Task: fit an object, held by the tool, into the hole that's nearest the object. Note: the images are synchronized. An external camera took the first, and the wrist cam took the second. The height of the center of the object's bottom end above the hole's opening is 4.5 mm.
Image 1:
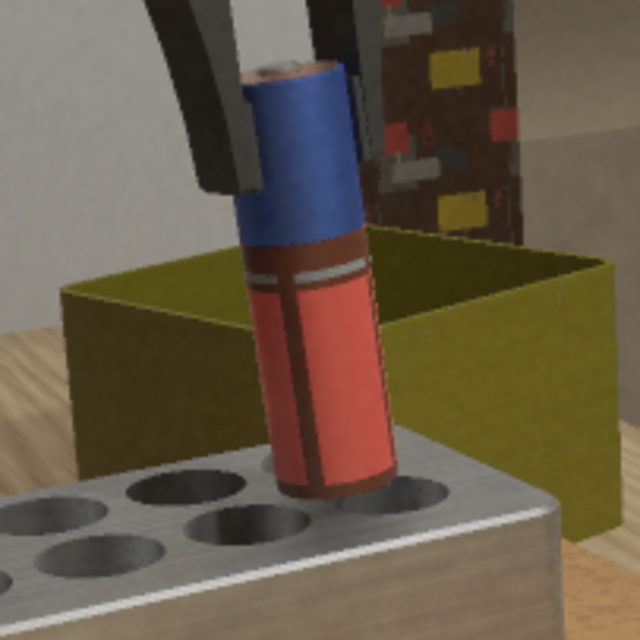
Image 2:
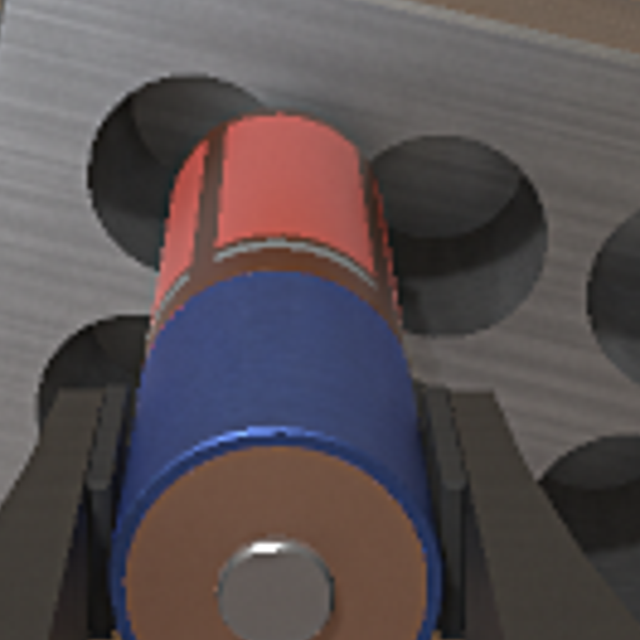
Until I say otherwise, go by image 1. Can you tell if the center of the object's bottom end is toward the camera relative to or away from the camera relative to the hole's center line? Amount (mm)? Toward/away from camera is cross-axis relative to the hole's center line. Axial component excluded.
toward, 4 mm
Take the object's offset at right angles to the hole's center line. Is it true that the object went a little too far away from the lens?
No
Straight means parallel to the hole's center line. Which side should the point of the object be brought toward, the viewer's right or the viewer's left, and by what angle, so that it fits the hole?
The viewer's left, 4°
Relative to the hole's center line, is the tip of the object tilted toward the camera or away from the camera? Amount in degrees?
away, 1°
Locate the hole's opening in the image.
[386, 495]
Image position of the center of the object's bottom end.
[338, 480]
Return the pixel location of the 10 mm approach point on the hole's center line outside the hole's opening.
[382, 439]
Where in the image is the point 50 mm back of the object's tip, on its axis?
[296, 193]
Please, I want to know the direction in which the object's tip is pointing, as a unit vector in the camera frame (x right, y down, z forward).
[0.14, 0.95, 0.27]
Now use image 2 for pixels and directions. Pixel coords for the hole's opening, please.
[191, 177]
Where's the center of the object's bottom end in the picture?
[276, 207]
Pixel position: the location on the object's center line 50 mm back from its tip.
[276, 438]
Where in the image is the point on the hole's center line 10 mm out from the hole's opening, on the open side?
[180, 206]
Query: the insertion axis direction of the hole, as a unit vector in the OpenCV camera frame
[0.06, -0.15, 0.99]
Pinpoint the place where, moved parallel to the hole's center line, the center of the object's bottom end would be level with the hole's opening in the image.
[279, 194]
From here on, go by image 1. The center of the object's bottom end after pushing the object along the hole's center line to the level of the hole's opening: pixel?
[339, 505]
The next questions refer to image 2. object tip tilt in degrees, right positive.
-4
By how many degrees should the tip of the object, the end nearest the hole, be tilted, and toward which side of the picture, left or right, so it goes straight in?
4° to the right
